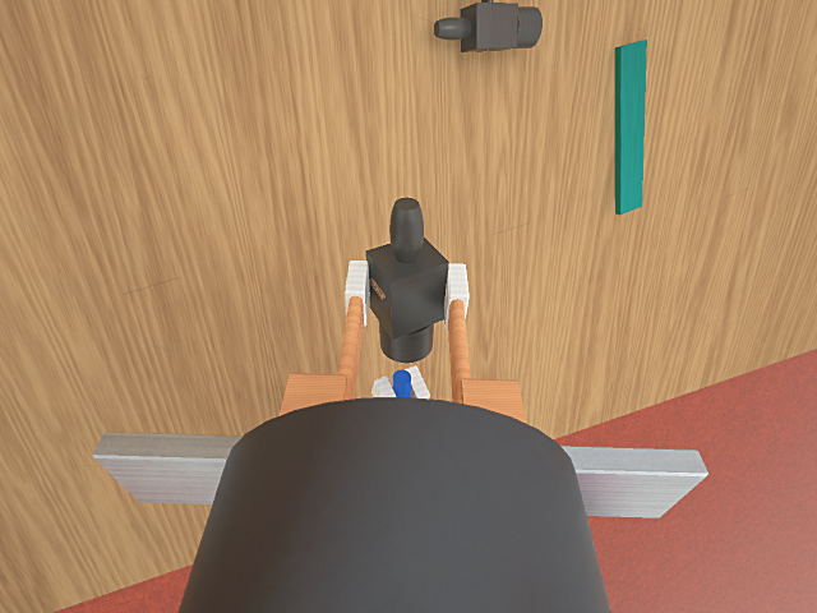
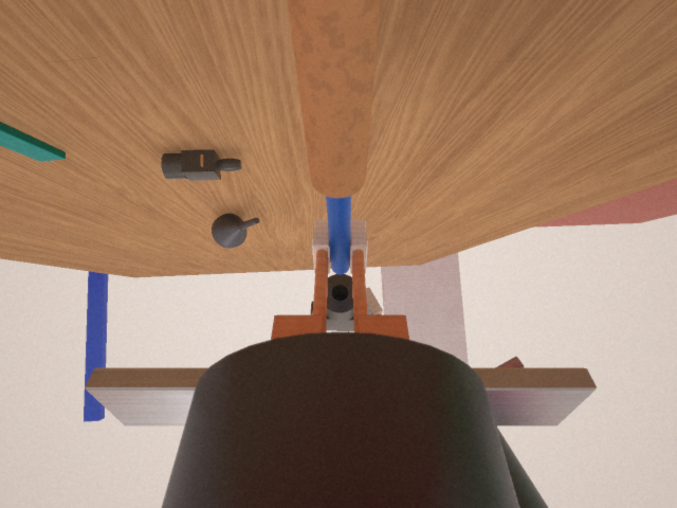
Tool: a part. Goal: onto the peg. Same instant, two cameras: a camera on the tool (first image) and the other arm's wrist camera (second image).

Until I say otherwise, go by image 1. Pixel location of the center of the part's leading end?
[406, 343]

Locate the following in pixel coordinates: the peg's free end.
[401, 377]

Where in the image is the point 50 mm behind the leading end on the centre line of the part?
[406, 228]

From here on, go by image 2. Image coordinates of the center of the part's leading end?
[340, 292]

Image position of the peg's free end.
[340, 266]

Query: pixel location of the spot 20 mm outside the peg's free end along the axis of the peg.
[340, 284]

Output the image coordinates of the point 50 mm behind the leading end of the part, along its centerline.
[341, 320]

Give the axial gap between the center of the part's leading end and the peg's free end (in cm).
2.40 cm

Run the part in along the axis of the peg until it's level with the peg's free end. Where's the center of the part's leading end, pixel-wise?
[339, 271]

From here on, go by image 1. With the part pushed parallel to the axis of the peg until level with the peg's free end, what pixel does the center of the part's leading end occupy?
[405, 381]

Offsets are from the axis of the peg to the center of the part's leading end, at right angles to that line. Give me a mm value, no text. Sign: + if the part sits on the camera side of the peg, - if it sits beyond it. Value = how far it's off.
1.9

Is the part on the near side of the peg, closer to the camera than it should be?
Yes

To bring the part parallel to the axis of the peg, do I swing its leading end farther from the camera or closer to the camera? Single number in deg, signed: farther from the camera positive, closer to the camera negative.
2

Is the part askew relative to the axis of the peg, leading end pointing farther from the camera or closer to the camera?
Closer

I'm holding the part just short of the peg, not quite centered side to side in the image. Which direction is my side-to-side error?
Rightward.

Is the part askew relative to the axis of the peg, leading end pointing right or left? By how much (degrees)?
Right, 1 deg

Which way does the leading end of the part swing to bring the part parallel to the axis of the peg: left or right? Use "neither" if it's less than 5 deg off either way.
neither

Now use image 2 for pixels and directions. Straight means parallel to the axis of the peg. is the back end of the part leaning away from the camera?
yes

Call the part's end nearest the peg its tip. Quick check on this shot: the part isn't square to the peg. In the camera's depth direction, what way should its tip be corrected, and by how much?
Away from the camera, 3°
